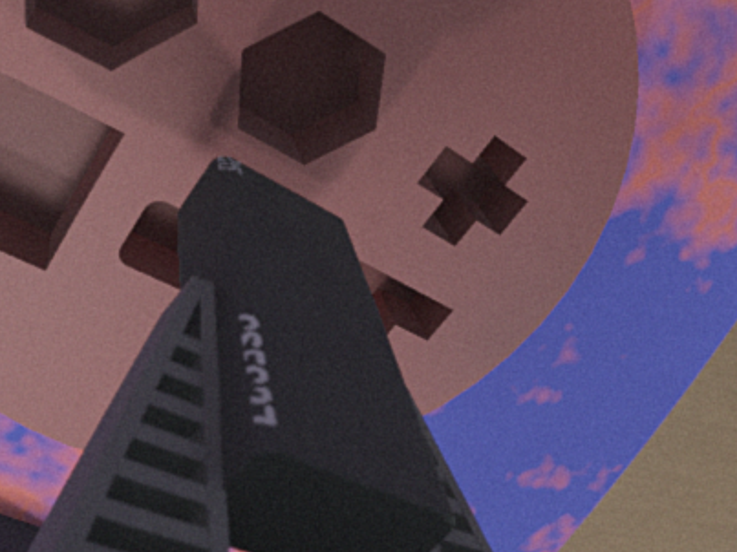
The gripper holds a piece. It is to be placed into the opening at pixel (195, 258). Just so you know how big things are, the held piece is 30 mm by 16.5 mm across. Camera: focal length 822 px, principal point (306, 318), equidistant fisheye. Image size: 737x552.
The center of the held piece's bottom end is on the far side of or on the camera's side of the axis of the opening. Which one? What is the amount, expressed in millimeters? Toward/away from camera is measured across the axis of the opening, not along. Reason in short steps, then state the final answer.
Leading end at (262, 221), opening at (195, 258)
Gap along the axis ≈ 15.8 mm
Pushed straight in, it lands at (251, 184)
Its miss has a component of 60.6 px towards the camera
Scale that way ≈ 4.17 px/mm
Offset = 60.6 / 4.17 = 14.5 mm
Answer: camera's side, 14.5 mm
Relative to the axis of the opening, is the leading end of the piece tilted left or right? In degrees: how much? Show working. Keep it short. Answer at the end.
Leading end at (262, 221)
50 mm back along its center line: (300, 397)
If it were straight, that would be at (314, 395)
The difference has a component of 13.6 px left
At about 7.21 px/mm, that's 13.6 / 7.21 = 1.9 mm
Its tail end leans asin(1.9 / 50) = 2° that way, so its leading end points right
Answer: right, 2°
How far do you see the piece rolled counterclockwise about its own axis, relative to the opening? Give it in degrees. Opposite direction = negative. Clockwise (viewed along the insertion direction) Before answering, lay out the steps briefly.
Across its leading end, its midline runs from (194, 185) to (326, 254)
Matched to the opening, that would run from (194, 185) to (326, 254)
So it's rolled about 0°
Answer: 0
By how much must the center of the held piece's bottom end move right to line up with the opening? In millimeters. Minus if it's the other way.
-14.6
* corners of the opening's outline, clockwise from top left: (152, 195), (277, 256), (234, 314), (112, 259)
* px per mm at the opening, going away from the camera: 4.0
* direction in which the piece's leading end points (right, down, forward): [-0.15, -0.58, 0.80]
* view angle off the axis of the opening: 32°
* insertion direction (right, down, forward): [-0.19, -0.58, 0.79]
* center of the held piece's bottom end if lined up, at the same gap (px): (201, 299)
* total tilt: 2°
